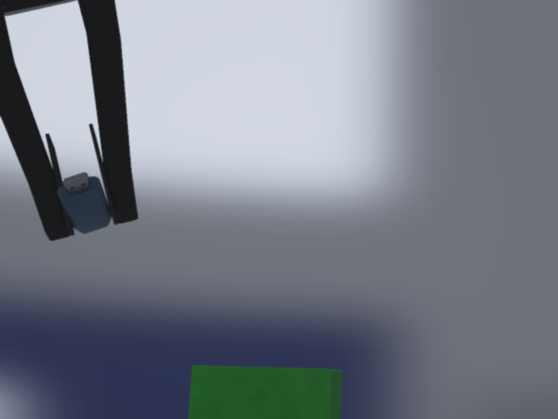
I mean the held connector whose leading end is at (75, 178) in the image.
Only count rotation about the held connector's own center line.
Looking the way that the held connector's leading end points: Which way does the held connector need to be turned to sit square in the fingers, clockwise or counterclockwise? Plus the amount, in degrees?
counterclockwise, 5°

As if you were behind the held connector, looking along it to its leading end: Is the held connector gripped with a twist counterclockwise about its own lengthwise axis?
no
